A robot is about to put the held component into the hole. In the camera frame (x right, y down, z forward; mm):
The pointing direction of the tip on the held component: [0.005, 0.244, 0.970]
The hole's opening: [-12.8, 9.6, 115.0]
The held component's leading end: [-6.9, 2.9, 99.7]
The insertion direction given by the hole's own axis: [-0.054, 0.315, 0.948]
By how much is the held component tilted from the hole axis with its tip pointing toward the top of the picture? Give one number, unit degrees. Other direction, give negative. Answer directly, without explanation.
4
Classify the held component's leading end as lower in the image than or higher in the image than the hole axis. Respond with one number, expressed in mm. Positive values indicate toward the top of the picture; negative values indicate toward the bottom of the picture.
2
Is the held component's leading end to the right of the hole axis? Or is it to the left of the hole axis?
Right
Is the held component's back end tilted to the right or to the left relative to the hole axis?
Left
